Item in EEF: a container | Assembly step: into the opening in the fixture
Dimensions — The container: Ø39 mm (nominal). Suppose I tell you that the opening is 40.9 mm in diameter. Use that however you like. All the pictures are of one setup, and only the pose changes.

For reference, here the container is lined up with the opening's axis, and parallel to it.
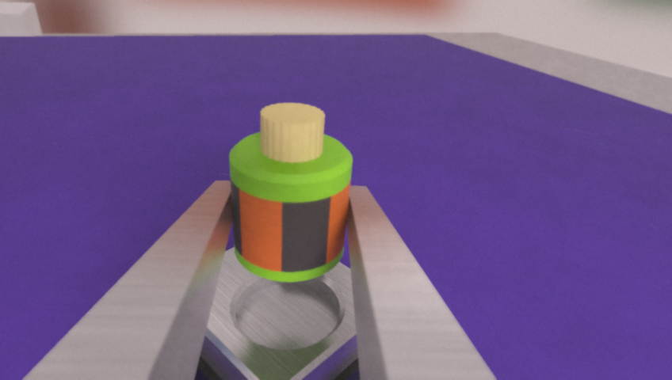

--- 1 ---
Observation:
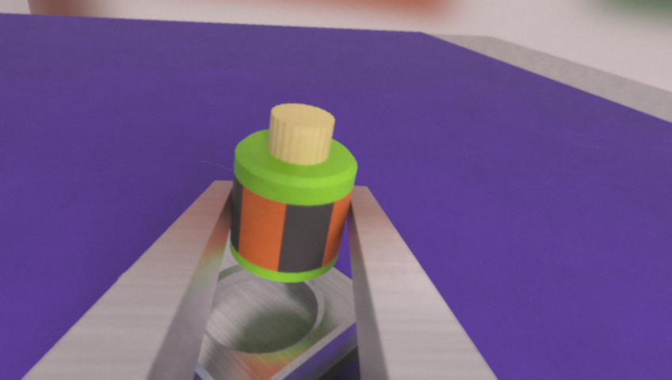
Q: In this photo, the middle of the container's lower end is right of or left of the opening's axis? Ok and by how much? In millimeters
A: right, 7 mm

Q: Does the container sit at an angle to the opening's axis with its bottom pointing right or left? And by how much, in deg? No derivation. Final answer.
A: left, 3 deg
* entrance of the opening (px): (261, 301)
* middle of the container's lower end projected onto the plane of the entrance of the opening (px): (282, 279)

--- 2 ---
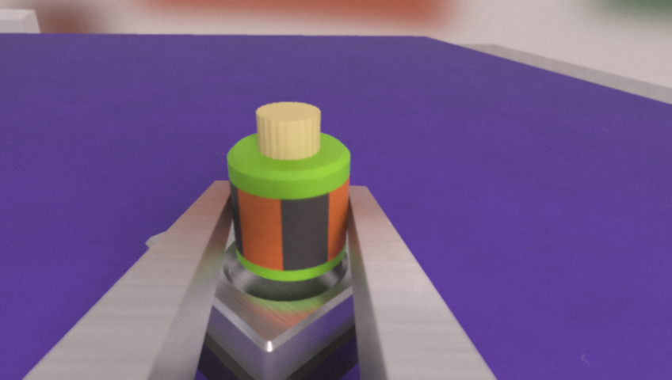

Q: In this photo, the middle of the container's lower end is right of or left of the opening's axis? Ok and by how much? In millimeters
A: right, 2 mm

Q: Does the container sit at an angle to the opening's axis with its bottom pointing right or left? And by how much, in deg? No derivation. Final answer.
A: right, 2 deg
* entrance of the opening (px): (286, 258)
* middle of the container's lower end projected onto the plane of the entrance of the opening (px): (291, 255)

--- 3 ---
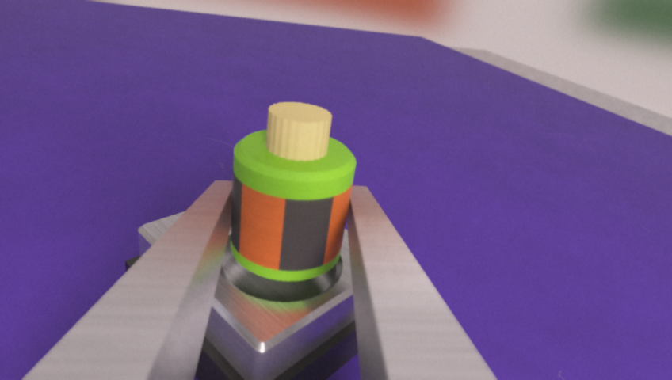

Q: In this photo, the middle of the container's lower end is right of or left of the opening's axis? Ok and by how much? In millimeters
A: right, 1 mm

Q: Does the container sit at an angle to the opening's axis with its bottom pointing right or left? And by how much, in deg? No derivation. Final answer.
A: right, 1 deg
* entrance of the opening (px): (281, 257)
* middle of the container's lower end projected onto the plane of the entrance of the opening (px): (285, 254)

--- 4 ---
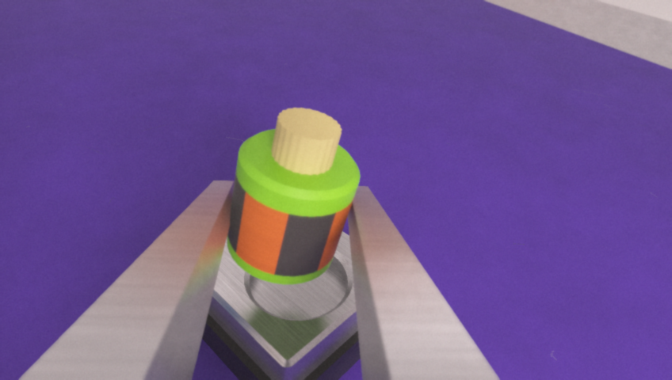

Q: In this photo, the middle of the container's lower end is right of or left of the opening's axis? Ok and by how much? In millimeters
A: left, 7 mm

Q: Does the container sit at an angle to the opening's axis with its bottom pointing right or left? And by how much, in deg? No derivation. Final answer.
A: left, 10 deg
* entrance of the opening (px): (299, 275)
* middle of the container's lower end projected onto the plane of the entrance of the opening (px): (280, 289)

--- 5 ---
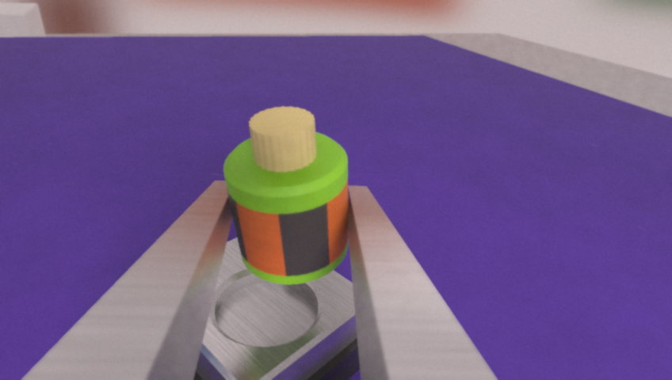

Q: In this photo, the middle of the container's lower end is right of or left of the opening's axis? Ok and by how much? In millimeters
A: right, 10 mm

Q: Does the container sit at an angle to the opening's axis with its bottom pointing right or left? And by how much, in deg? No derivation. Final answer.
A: right, 6 deg
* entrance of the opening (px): (267, 301)
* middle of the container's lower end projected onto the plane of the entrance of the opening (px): (293, 303)

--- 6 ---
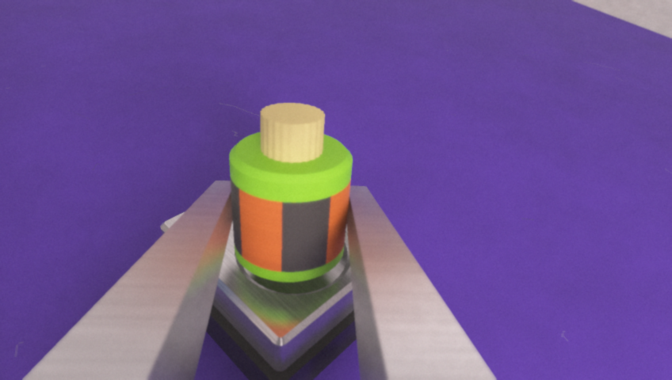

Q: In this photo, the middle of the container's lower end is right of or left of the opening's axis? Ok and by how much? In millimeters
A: left, 2 mm

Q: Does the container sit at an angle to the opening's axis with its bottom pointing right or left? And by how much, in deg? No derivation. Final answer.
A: right, 1 deg
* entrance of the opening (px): (294, 246)
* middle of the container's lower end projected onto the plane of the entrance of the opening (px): (289, 258)

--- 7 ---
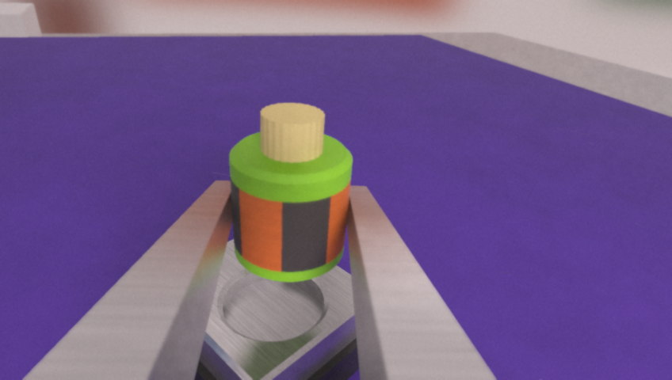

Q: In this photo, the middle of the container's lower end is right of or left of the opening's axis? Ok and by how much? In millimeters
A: right, 6 mm

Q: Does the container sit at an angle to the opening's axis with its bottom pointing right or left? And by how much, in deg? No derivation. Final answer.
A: 0 deg
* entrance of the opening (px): (274, 297)
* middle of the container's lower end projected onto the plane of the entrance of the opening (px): (288, 307)
